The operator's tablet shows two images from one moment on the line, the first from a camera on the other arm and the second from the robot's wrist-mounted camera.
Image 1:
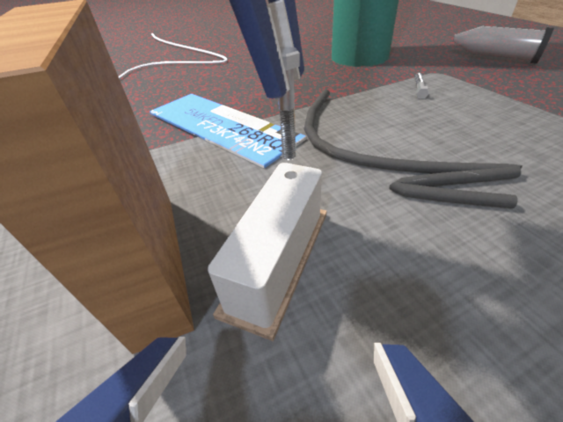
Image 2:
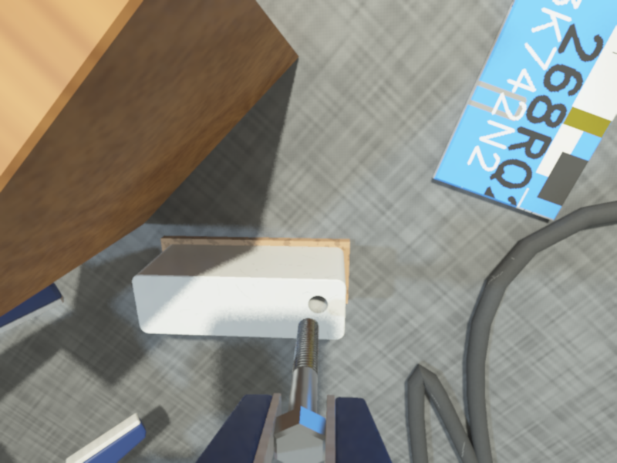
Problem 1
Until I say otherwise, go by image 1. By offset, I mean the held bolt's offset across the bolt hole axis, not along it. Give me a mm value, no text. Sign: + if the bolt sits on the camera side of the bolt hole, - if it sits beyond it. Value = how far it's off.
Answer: 2.3
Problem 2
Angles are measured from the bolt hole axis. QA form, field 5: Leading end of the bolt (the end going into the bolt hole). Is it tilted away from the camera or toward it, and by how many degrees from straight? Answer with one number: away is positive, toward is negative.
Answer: -2°
